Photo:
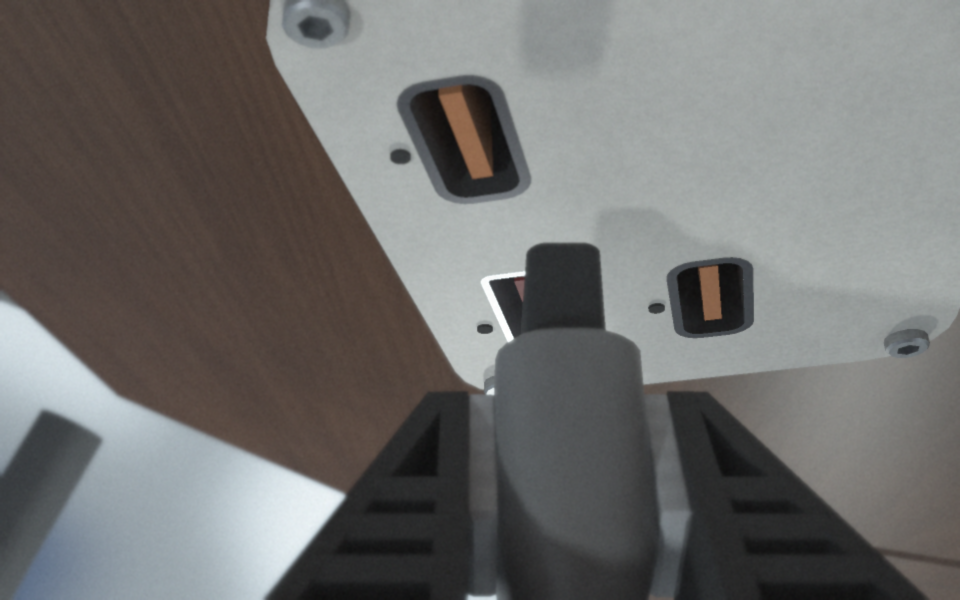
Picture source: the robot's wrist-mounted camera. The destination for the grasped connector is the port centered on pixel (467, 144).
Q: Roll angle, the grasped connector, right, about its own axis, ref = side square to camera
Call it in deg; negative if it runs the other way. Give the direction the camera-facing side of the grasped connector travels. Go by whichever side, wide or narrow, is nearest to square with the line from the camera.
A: +5
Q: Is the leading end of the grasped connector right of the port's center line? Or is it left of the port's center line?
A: right
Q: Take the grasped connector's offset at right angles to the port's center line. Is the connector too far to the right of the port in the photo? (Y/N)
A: Y
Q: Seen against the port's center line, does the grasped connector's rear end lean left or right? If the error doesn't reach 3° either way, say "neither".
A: neither
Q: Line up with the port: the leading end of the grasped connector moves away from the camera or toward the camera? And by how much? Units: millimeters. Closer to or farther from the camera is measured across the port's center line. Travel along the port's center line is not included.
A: 10.1 mm toward
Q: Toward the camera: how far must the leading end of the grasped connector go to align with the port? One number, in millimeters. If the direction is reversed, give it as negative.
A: +10.1
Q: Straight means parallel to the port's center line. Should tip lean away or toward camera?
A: toward
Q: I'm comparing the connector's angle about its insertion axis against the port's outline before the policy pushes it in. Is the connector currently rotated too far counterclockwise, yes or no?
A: No.
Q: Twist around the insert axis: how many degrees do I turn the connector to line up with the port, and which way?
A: 13°, counterclockwise
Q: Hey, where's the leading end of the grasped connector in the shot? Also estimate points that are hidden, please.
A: [558, 288]
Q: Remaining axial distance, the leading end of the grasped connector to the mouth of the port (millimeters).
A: 10.1 mm
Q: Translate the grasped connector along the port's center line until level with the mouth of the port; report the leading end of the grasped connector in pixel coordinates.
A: [553, 202]
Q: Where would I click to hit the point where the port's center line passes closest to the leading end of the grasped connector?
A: [468, 236]
